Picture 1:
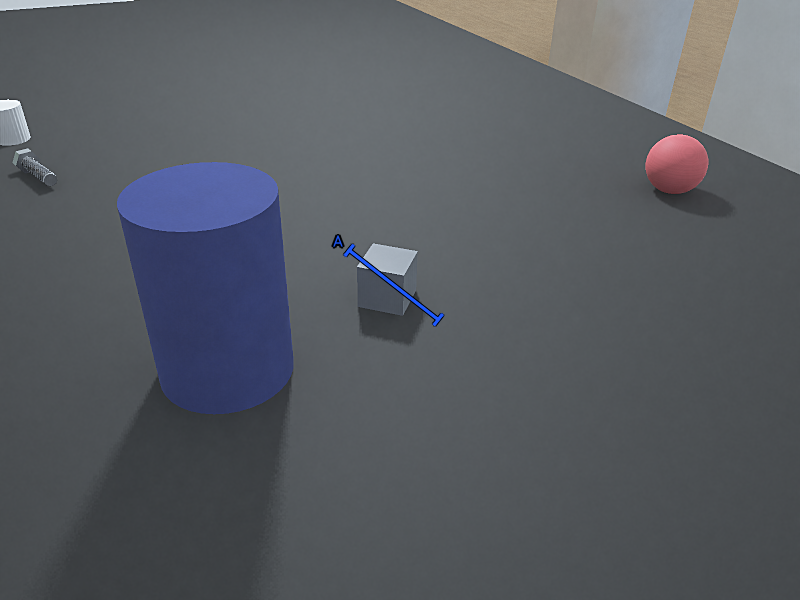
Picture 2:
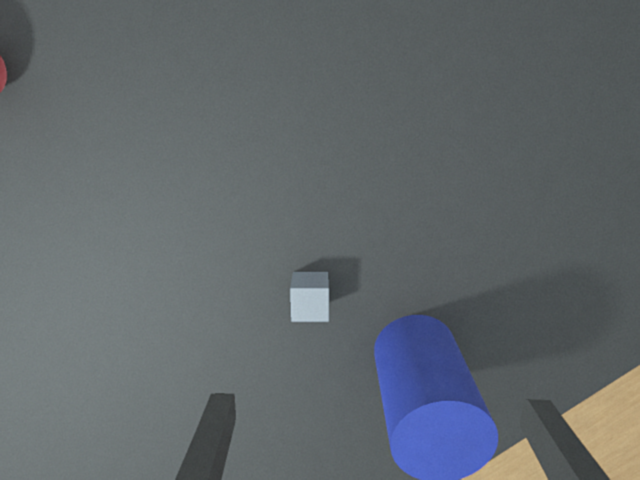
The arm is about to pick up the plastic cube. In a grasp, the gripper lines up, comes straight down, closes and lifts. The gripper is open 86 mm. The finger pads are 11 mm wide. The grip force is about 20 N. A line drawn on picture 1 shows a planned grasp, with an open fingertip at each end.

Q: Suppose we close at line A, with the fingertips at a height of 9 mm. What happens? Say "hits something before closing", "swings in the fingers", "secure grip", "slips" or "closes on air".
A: secure grip
